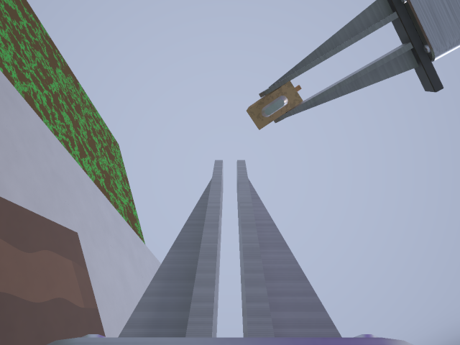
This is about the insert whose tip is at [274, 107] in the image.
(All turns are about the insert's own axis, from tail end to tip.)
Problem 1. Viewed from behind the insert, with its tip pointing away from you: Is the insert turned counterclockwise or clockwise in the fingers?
Clockwise

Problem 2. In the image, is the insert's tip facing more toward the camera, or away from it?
Toward

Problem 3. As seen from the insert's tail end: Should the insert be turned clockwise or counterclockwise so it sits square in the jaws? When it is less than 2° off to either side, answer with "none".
Counterclockwise

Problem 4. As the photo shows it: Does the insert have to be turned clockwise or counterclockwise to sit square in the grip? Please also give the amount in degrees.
4° clockwise

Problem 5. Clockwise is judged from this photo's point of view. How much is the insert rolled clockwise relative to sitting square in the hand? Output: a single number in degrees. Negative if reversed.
-4
